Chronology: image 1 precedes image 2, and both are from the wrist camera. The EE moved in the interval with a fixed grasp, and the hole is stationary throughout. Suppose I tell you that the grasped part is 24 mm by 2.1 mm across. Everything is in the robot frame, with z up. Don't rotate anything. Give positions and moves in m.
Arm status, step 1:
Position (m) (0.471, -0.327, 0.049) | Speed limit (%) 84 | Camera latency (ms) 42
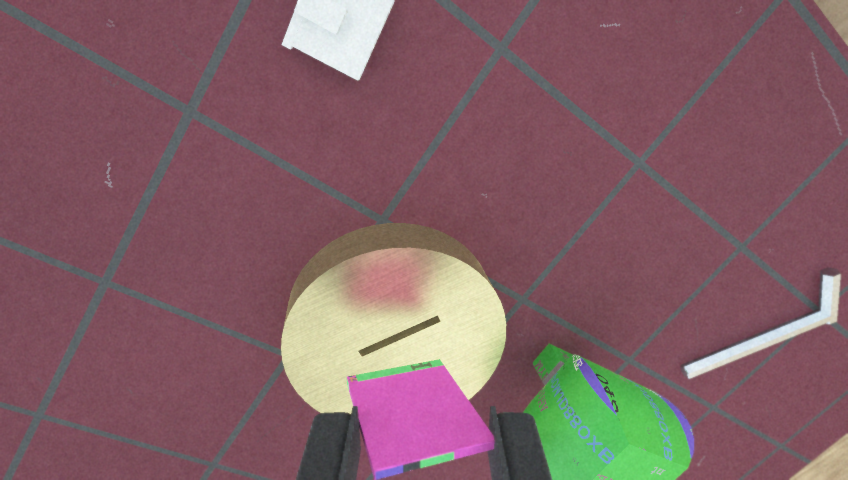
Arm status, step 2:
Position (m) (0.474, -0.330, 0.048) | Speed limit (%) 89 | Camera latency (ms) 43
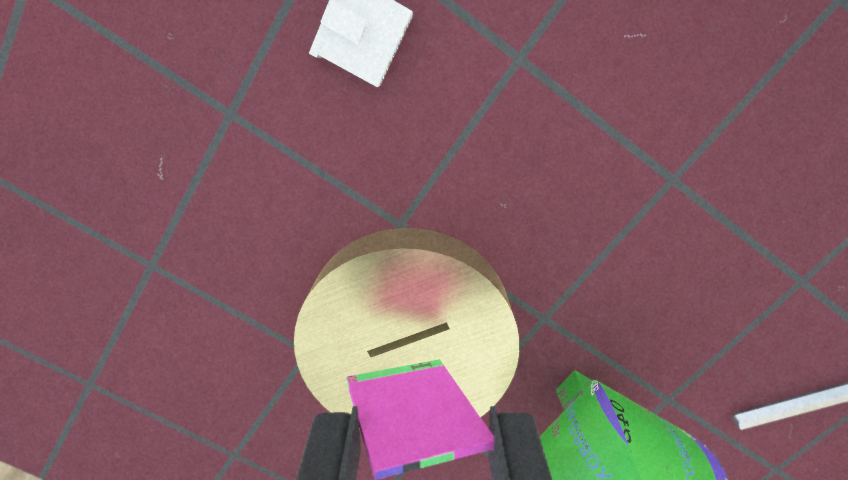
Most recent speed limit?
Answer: 89%
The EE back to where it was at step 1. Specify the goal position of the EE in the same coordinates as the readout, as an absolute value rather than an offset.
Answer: (0.471, -0.327, 0.049)
